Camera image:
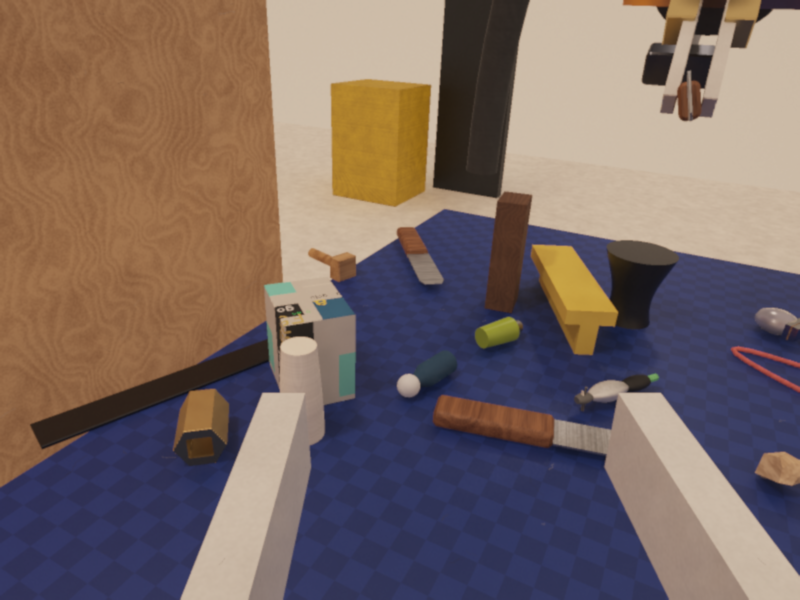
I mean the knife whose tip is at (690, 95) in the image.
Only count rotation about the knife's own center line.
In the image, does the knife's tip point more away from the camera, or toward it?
Toward

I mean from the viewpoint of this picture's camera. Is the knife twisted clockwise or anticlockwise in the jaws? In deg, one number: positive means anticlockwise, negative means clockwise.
16
